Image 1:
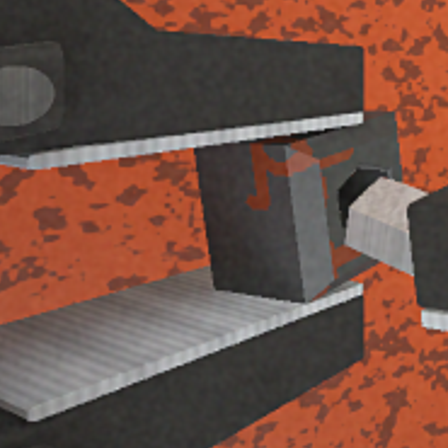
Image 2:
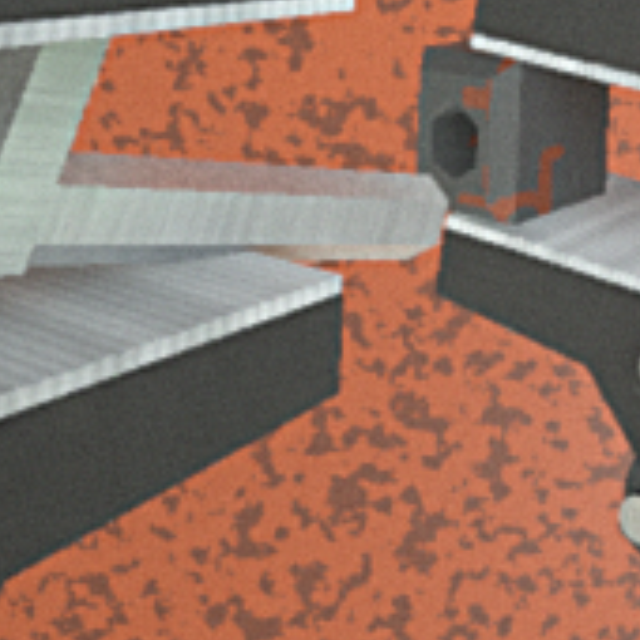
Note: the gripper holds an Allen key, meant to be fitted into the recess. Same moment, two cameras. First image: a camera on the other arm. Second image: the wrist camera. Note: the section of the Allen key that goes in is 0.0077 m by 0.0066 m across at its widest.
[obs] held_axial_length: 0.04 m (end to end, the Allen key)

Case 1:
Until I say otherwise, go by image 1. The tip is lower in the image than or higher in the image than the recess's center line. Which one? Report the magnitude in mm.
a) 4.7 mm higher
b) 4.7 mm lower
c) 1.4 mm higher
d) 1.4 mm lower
d
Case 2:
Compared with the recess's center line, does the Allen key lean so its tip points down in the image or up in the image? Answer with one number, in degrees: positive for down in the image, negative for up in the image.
-15
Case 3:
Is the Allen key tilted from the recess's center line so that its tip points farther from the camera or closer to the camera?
closer
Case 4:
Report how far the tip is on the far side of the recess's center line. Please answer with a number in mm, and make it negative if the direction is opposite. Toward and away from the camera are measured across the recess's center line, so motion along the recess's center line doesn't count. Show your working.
Image 1: tip at (372, 211), recess at (367, 197)
Image 2: tip at (422, 217), recess at (452, 141)
Let g be the gap along the axis, d the offset away from image 1's camera, and s the offset downward in image 1
s ≈ 1.4 mm
In image 1 it looks 0.7 mm out along the axis: 0.71 g + 0.71 d - 0.01 s = 0.7
In image 2 it looks 6.2 mm across the axis (down is positive): -0.66 d - 0.75 s = 6.2
Solving: g = 12.0 mm, d = -11.0 mm
So: -11.0
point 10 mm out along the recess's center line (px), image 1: (436, 203)
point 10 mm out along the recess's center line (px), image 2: (368, 162)
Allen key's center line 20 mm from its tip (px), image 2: (217, 211)
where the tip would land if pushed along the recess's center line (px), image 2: (521, 186)
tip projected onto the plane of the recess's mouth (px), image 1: (280, 203)
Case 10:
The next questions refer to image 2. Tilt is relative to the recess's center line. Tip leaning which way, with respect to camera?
Away from the camera.
